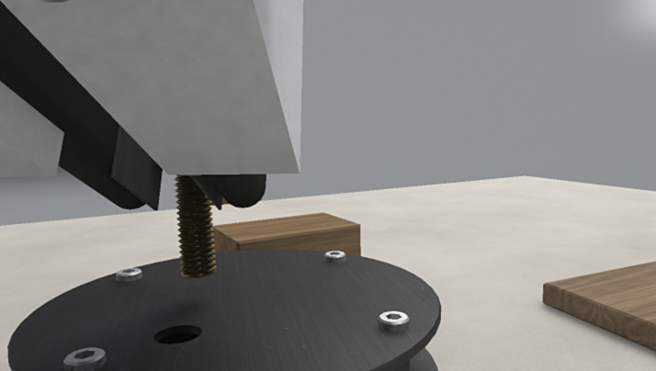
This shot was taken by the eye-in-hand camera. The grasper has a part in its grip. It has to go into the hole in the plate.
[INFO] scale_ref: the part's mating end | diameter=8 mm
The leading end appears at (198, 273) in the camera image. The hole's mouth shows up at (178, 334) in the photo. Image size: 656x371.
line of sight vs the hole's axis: 68°
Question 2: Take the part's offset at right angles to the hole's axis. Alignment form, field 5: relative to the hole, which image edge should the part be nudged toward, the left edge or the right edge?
Left edge
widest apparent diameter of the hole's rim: 49 px
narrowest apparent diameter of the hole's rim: 18 px
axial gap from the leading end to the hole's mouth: 0.0058 m
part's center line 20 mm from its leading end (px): (192, 187)
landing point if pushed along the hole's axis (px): (200, 297)
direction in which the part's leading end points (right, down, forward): [0.03, 0.99, 0.13]
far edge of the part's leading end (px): (198, 269)
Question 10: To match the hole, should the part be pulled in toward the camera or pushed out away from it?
Pulled in
